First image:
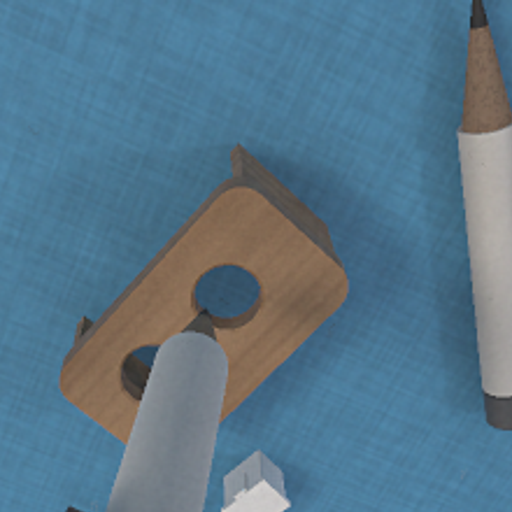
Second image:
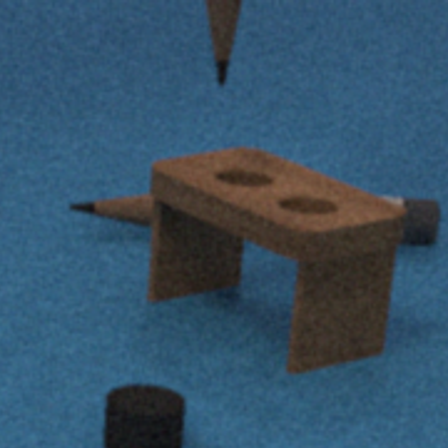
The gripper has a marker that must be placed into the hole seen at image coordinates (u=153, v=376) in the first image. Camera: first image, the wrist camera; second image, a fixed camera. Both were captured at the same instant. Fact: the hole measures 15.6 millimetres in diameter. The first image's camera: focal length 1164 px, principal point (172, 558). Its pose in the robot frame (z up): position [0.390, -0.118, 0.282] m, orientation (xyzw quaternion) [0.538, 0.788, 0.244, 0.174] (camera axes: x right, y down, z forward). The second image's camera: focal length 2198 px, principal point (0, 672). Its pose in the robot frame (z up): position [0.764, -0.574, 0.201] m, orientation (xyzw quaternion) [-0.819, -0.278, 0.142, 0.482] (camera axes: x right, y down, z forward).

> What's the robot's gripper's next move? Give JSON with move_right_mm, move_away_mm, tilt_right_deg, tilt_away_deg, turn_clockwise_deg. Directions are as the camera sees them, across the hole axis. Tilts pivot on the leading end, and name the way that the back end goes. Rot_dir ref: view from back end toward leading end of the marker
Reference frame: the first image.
{"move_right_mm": -11.3, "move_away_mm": 27.1, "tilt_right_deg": 6, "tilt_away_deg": 2, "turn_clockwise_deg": 0}
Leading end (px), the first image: (205, 311)
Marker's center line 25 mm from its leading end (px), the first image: (193, 358)
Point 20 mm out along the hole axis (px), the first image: (151, 416)
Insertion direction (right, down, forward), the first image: [0.01, -0.57, 0.82]
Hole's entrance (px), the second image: (309, 203)
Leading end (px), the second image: (221, 85)
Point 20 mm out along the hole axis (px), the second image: (317, 126)
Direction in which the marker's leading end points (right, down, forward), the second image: [0.03, 0.82, 0.57]
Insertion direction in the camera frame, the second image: [-0.04, 0.87, 0.49]
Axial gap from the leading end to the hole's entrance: 24.7 mm
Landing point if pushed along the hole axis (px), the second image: (213, 179)
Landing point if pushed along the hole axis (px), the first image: (204, 267)
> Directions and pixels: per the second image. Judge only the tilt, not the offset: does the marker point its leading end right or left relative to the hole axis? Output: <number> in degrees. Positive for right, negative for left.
+3
